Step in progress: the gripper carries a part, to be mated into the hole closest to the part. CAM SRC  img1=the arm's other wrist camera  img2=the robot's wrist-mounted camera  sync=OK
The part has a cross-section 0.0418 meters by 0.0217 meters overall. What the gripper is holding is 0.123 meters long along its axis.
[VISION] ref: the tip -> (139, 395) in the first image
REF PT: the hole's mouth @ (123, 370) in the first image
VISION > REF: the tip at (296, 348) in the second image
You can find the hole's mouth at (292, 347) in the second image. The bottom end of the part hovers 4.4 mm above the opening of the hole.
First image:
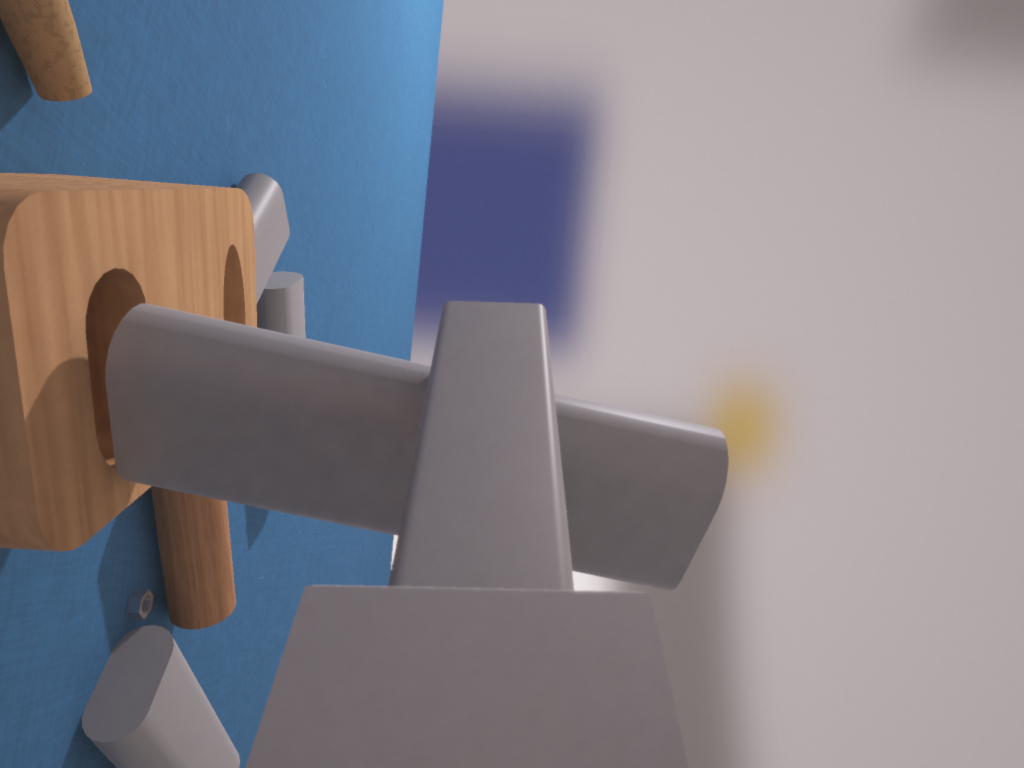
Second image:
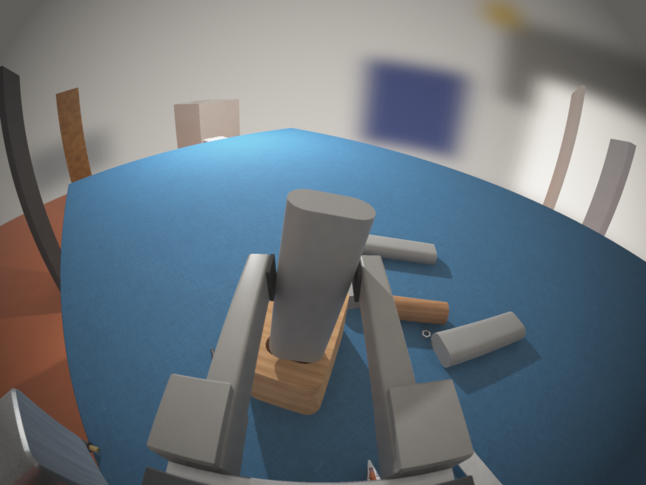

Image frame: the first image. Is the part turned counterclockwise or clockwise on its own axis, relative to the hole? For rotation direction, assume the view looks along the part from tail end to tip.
counterclockwise
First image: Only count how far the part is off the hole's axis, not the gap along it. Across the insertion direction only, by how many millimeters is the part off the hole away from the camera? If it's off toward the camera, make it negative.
-1.1 mm
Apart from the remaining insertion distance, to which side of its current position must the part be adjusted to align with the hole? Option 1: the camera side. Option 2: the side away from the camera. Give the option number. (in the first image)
2
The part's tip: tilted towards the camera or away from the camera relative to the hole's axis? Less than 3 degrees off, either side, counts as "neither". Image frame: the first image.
neither
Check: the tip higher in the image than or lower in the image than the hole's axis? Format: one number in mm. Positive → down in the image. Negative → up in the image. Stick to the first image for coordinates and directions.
5.1
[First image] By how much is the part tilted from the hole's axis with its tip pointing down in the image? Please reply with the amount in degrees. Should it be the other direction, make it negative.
-8
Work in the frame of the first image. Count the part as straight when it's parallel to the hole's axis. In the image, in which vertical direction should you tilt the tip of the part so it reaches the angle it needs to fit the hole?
Down
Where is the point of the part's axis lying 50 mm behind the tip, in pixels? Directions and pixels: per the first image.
(370, 444)
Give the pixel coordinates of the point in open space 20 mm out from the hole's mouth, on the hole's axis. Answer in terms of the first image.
(217, 376)
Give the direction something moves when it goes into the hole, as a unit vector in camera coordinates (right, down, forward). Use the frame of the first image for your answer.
[-1.00, -0.07, -0.03]
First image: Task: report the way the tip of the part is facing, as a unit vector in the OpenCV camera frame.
[-0.97, -0.21, -0.06]
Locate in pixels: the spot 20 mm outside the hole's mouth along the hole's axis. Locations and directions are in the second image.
(291, 332)
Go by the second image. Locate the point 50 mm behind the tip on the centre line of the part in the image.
(306, 307)
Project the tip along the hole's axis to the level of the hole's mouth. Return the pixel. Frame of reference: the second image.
(296, 351)
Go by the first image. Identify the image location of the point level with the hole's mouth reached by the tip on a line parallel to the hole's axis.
(118, 393)
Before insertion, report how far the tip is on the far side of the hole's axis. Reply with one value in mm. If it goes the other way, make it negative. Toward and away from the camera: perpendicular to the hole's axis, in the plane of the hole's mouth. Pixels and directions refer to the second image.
-4.1
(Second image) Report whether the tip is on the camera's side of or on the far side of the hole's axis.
camera's side
